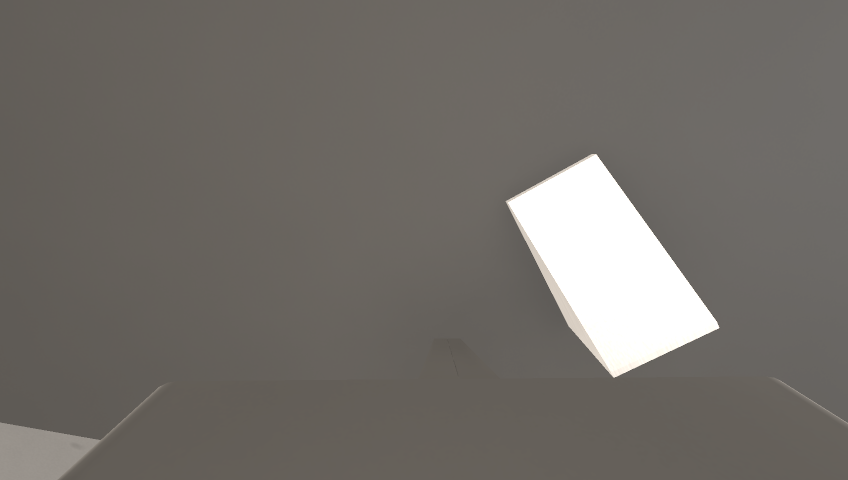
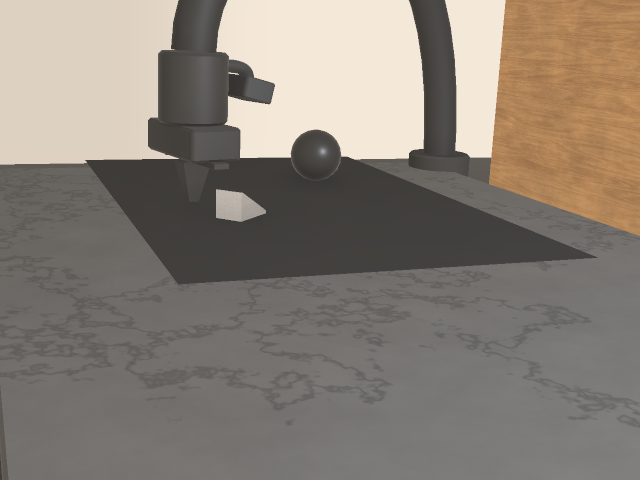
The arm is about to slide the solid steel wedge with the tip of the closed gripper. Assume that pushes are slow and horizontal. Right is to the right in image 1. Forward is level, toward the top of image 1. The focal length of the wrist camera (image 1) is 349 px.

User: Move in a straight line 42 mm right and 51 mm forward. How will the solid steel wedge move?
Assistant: It slides, and turns clockwise by about 45° (seen from above).
